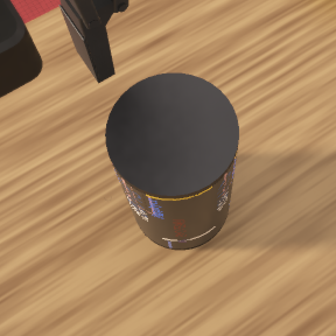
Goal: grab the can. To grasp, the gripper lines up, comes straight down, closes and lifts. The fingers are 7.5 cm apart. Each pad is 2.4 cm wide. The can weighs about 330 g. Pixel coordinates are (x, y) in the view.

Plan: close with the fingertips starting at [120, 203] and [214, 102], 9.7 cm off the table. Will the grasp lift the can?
Yes.
